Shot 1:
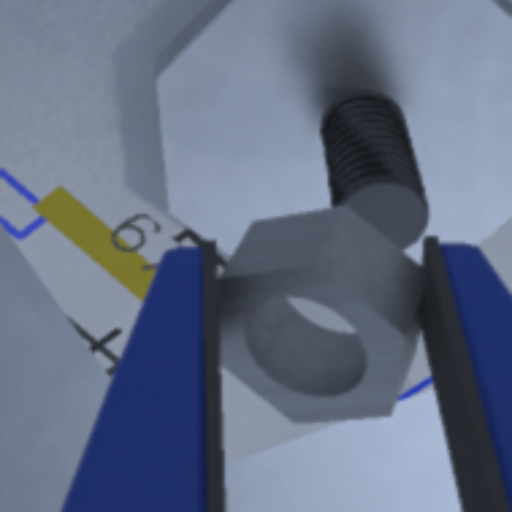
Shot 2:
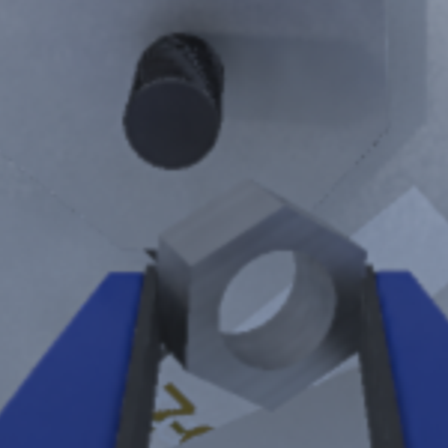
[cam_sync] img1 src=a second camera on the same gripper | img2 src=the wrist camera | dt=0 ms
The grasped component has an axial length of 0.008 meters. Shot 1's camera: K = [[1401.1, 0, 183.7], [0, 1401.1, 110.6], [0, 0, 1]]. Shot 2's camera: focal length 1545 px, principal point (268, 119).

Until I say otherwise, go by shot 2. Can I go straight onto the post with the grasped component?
Not yet. Swing the grasped component's rear end 22.2° left and 5.0° to the far side, pivoting on its leading end. Shift the grasped component 7.7 mm left and 6.8 mm to the near side. Then guide it straight on.
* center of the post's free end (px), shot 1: (382, 220)
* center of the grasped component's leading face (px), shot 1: (335, 285)
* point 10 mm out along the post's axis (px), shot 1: (395, 281)
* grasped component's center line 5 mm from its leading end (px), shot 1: (317, 321)
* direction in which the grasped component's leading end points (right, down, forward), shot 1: [0.38, -0.52, 0.76]
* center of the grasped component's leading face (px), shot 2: (240, 276)
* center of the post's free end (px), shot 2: (171, 125)
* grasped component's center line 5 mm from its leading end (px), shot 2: (262, 296)
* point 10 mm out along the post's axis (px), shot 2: (166, 159)
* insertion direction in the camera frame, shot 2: [-0.01, -0.31, 0.95]
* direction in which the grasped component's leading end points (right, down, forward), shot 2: [-0.39, -0.24, 0.89]
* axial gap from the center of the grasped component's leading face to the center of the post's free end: 20.0 mm
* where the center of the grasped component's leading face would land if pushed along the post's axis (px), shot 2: (242, 196)
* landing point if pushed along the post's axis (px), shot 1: (316, 159)
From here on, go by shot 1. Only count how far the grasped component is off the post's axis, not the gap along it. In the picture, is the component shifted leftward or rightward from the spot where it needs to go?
It's shifted leftward.
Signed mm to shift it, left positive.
-5.4 mm
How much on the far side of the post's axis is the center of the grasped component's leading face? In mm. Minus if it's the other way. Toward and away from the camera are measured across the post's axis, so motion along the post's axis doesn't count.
-8.8
